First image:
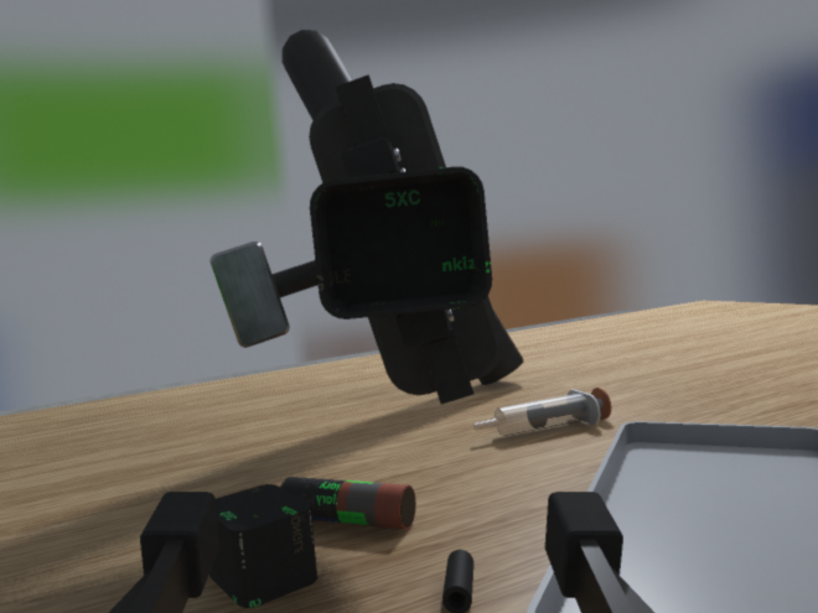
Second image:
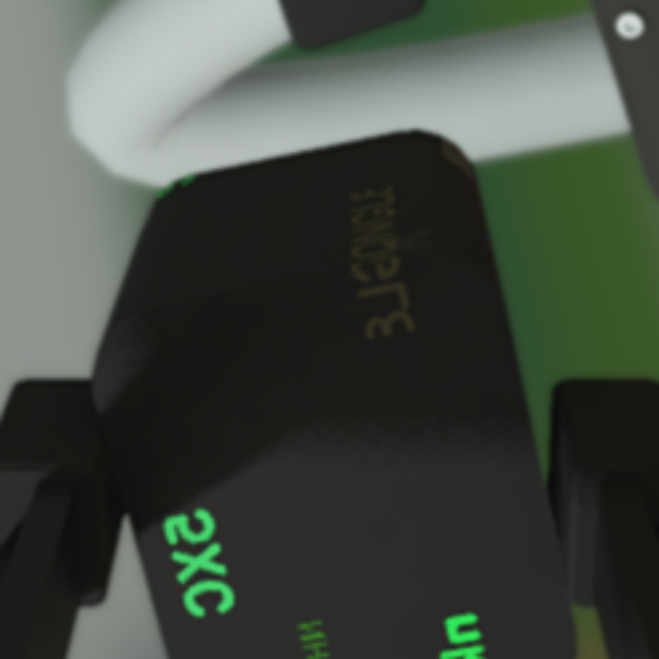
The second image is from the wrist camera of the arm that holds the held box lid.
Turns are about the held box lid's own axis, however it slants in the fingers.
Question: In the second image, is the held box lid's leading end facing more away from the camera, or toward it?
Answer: away

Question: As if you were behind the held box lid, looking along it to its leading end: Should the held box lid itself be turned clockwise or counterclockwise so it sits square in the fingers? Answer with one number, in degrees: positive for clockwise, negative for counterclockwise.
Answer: 13
